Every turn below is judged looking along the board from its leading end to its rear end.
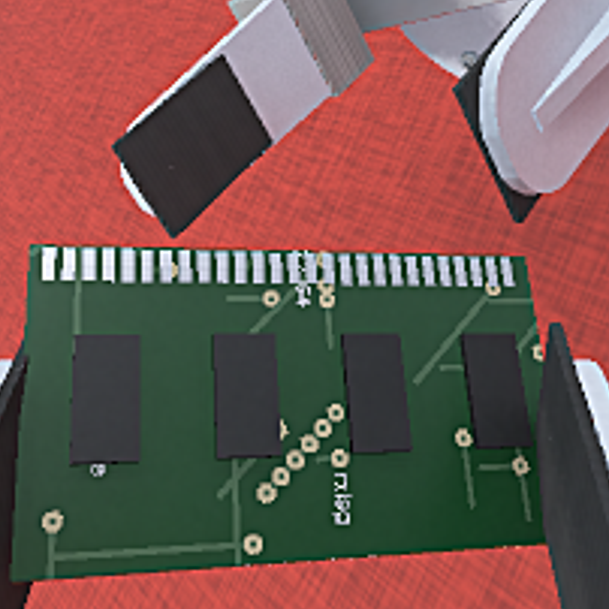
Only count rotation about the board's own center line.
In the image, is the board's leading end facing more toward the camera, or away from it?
Away
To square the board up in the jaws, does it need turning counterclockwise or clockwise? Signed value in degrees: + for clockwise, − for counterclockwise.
16
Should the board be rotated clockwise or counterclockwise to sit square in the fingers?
Clockwise
